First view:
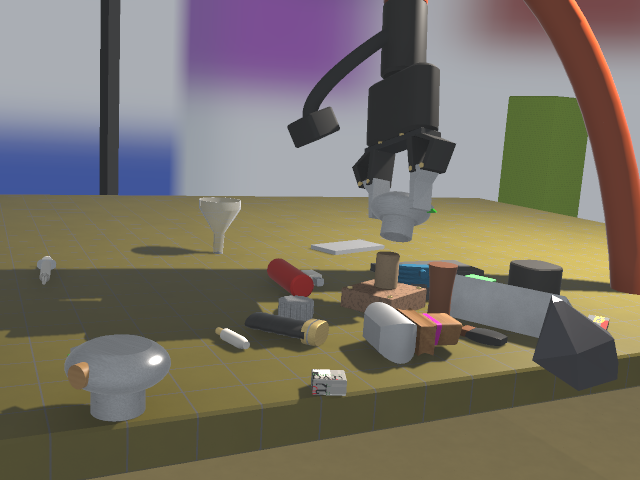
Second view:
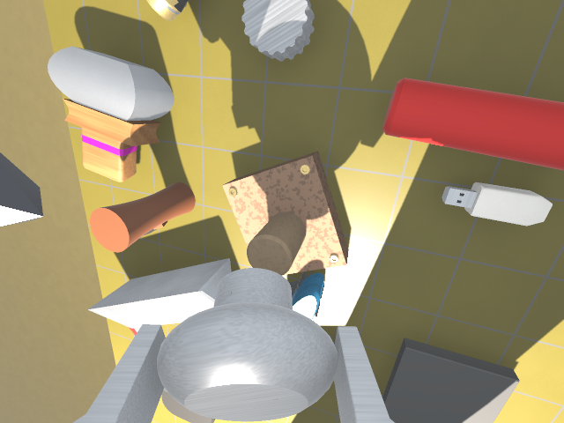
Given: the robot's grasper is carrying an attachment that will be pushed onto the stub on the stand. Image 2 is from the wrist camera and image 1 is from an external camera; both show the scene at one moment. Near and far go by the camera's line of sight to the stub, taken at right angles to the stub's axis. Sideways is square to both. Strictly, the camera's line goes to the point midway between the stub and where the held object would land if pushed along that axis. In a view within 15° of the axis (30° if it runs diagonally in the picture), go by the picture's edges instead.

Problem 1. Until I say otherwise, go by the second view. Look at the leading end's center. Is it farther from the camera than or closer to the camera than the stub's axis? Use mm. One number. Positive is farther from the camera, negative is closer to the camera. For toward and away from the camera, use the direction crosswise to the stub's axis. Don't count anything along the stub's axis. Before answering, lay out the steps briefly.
The second view: leading end at x=254, y=290, stub at x=267, y=258
The first view: leading end at x=395, y=237, stub at x=388, y=253
Let g be the gap along the axis, d the offset away from the second view's camera, and s the offset to the right in the second view
s ≈ 3.0 mm
In the second view it looks 13.9 mm out along the axis: 0.58 g + 0.81 d - 0.02 s = 13.9
In the first view it looks 15.7 mm out along the axis: 0.98 g + 0.03 d + 0.18 s = 15.7
Solving: g = 15.3 mm, d = 6.3 mm
=> 6.3
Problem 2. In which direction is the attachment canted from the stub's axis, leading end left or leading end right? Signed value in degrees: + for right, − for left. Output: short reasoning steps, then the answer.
Leading end at x=254, y=290
30 mm back along its center line: x=249, y=370
If it were straight, that would be at x=217, y=348
The difference has a component of 39.9 px right
At about 3.18 px/mm, that's 39.9 / 3.18 = 12.5 mm
Its back end leans asin(12.5 / 30) = 25° that way, so its leading end points left
=> -25
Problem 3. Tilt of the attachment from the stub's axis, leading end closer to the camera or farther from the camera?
closer
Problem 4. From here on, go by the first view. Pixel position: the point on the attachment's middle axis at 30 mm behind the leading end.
x=400, y=207
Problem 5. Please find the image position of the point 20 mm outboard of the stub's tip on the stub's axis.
x=389, y=232
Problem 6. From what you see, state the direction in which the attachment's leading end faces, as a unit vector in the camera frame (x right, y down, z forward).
[-0.19, 0.95, -0.26]
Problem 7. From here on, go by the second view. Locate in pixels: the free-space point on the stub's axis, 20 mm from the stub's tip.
x=250, y=283
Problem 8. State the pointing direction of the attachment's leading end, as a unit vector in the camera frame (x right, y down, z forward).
[-0.02, -0.64, 0.77]
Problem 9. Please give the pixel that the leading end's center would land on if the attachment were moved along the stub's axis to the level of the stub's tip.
x=267, y=271
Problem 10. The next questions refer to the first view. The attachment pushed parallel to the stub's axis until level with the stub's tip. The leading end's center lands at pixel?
x=394, y=253
